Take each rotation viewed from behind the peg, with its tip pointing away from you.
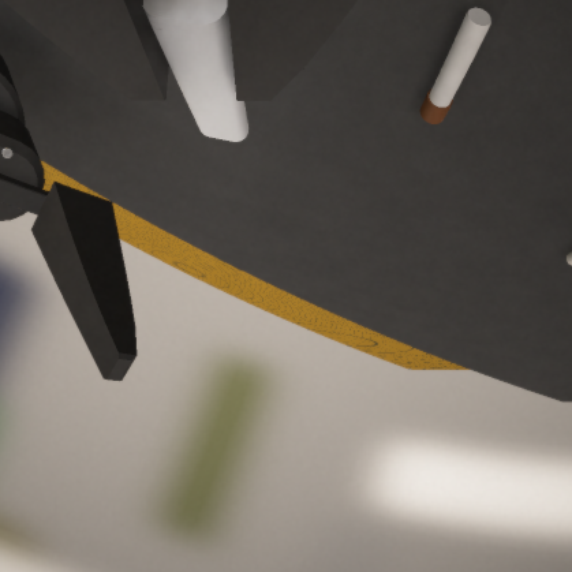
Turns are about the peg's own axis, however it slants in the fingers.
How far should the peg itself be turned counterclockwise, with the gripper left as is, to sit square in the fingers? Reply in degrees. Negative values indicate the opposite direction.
12

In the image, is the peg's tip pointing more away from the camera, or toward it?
away

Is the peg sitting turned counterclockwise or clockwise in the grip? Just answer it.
clockwise
